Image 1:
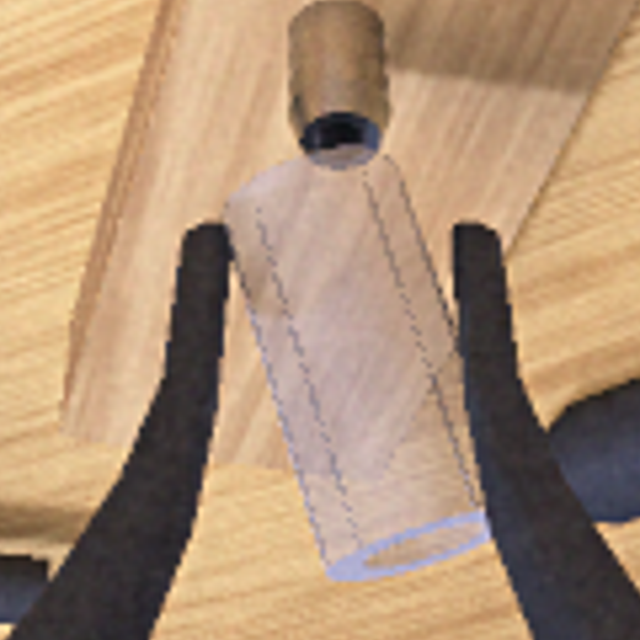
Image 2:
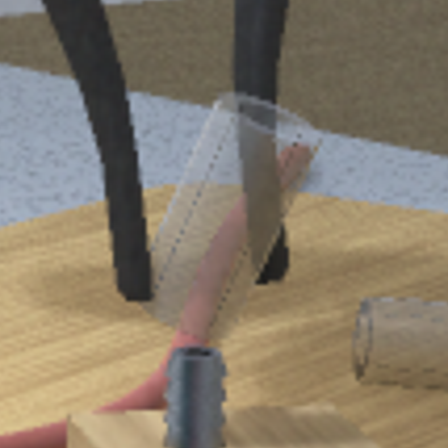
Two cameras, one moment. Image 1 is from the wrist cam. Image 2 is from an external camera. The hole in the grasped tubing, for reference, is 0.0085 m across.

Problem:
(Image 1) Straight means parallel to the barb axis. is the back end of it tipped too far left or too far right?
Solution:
right
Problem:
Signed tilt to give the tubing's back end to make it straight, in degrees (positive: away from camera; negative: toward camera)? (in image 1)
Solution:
-18°
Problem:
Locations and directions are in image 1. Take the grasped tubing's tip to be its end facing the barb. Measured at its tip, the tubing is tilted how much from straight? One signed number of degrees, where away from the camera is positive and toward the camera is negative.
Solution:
-18°
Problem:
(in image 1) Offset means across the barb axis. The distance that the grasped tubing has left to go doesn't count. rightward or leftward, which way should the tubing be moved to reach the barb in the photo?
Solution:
rightward
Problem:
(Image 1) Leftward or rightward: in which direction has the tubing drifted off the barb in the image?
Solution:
Leftward
